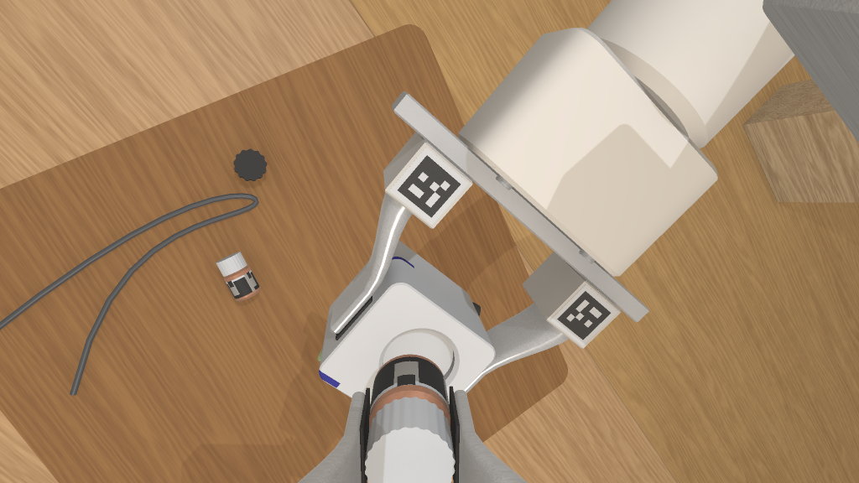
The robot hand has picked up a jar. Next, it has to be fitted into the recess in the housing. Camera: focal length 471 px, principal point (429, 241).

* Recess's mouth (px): (419, 364)
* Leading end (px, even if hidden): (409, 384)
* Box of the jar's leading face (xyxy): [380, 357, 438, 409]
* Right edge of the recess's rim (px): (455, 357)
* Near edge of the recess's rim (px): (414, 332)
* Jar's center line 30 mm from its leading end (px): (410, 451)
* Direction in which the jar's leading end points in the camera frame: [-0.04, -0.22, 0.98]
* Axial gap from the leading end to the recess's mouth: 7 mm
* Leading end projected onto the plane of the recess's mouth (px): (407, 370)

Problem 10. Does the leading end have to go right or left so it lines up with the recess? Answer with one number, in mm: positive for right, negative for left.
4

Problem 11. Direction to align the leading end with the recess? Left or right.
Right

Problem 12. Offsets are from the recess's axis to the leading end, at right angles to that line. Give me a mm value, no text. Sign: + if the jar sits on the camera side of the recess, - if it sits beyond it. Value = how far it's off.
-1

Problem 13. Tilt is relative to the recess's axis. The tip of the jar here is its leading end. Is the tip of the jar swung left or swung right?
It's swung right.

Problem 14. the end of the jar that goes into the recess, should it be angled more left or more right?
left

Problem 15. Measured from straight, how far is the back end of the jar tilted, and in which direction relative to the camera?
7°, toward the camera

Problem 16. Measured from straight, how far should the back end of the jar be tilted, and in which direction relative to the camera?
7°, away from the camera
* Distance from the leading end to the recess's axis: 4 mm
